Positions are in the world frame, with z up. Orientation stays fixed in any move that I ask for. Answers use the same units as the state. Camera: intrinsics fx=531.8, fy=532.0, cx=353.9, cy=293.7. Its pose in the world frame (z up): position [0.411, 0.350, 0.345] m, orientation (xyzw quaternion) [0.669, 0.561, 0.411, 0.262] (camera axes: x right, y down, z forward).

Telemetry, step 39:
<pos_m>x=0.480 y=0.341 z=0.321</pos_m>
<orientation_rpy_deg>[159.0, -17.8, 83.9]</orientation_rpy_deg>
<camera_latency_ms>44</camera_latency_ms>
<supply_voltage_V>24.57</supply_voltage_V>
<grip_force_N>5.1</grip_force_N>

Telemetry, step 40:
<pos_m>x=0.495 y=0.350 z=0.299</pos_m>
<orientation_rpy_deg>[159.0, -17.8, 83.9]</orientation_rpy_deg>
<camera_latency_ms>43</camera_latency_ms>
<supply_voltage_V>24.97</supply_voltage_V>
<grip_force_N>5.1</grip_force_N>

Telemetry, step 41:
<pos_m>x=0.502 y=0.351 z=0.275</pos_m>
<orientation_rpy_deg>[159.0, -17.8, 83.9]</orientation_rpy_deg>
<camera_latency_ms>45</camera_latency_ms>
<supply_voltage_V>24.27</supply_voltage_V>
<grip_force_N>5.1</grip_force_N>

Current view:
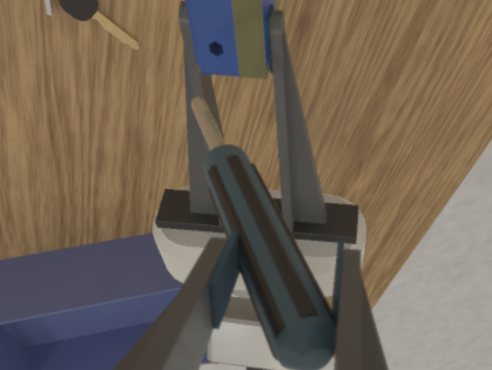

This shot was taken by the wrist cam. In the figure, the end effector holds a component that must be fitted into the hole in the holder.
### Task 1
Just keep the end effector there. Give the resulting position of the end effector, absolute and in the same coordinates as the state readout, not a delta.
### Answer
x=0.502 y=0.351 z=0.275
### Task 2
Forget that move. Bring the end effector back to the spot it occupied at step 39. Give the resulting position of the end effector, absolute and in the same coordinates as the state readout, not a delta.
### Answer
x=0.480 y=0.341 z=0.321
